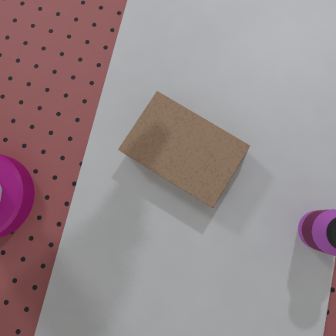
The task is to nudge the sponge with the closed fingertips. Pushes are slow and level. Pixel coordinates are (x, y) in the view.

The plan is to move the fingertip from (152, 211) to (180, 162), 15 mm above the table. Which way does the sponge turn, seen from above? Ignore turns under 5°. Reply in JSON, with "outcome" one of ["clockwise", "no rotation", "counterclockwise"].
{"outcome": "no rotation"}
